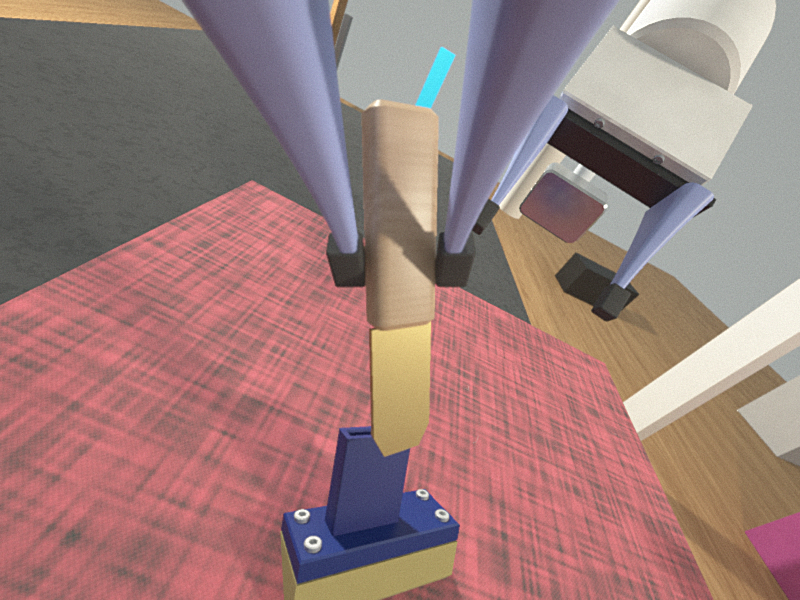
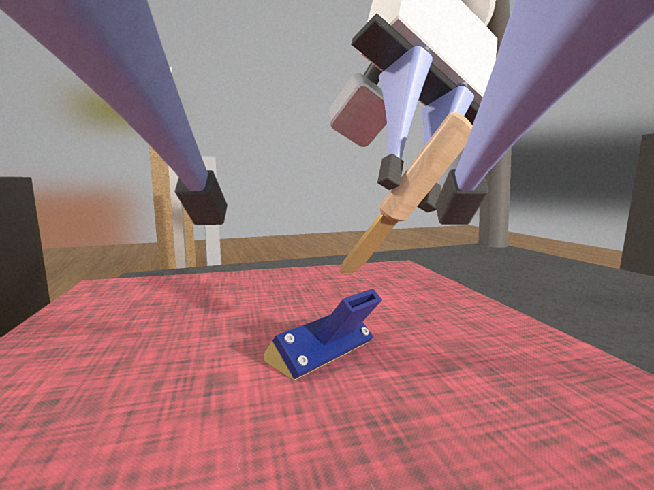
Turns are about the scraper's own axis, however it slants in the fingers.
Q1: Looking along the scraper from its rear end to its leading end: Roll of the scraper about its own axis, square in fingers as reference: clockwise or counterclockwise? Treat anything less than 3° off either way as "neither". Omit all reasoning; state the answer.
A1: Counterclockwise
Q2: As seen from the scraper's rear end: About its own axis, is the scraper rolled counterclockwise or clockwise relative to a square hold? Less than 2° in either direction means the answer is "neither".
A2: Counterclockwise
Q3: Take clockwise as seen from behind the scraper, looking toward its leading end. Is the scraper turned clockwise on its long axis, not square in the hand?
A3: No
